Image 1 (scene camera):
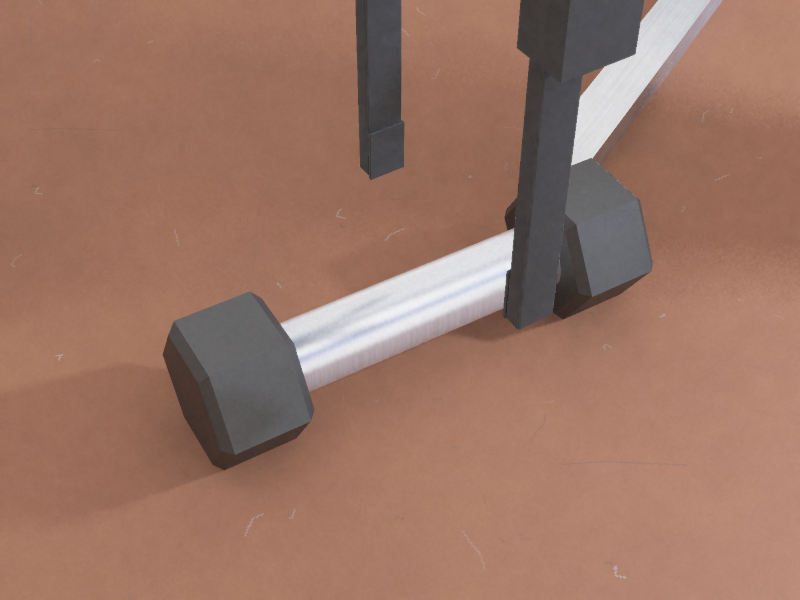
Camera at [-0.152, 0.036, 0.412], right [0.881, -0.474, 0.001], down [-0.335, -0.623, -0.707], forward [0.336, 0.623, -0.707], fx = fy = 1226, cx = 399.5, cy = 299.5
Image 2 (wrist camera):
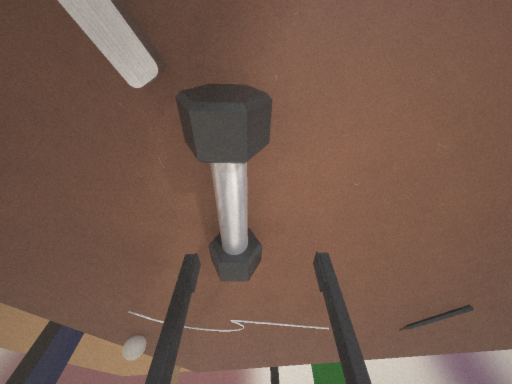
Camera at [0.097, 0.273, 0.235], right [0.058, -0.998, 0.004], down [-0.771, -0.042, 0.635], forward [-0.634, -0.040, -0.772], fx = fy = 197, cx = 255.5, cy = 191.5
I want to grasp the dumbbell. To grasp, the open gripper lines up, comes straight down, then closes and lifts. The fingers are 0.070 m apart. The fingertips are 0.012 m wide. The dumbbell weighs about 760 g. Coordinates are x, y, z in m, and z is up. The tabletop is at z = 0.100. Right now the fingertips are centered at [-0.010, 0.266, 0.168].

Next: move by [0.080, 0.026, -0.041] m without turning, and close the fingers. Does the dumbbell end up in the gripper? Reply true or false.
false

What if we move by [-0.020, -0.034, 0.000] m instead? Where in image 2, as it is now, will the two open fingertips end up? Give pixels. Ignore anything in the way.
[254, 276] and [357, 275]

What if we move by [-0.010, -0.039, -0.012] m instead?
[260, 253] and [361, 252]

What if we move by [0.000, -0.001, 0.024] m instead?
[191, 301] and [327, 300]

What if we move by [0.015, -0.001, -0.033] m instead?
[208, 204] and [309, 203]
